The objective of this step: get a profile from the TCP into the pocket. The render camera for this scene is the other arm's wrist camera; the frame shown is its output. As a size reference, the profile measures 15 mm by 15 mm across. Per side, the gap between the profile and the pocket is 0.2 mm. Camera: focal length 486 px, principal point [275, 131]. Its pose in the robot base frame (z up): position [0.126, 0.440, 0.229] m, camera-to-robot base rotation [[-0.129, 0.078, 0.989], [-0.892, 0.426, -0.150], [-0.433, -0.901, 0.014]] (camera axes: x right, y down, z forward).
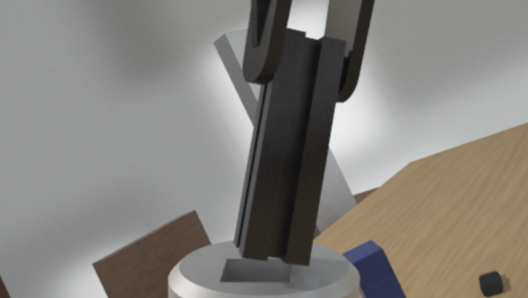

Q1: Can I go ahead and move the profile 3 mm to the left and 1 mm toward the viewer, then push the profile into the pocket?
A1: No. Swing the profile's tail end 10° to the left and 6° toward the viewer, pivoting on its tip. Turn it 12° clockwise, as seen from its tail end. Then make that move, and slide it straight in.

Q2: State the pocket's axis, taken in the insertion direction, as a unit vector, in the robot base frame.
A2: [0.14, 0.41, -0.90]

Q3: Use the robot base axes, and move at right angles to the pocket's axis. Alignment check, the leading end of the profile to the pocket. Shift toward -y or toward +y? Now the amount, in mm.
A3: +y, 3 mm

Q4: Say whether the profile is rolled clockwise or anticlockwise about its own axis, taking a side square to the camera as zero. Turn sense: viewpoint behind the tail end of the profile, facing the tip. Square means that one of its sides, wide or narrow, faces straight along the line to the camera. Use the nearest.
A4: Anticlockwise

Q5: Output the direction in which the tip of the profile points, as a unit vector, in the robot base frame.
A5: [0.06, 0.58, -0.81]

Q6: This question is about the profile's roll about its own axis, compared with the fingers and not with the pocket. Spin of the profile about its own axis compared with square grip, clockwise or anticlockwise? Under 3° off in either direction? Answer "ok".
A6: Clockwise

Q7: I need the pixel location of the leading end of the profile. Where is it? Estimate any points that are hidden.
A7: [269, 253]

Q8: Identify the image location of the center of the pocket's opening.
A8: [257, 269]

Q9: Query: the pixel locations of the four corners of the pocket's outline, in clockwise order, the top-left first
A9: [226, 258], [289, 258], [292, 282], [219, 282]

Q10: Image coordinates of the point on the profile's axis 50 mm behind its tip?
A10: [305, 42]

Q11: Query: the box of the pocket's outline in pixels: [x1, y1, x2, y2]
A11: [219, 258, 292, 282]

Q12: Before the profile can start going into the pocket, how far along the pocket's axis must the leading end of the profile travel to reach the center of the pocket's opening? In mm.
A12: 3 mm

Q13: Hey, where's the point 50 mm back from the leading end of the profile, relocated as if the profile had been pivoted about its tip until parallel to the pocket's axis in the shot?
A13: [269, 35]

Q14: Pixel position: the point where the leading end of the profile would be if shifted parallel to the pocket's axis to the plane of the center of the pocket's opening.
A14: [269, 267]
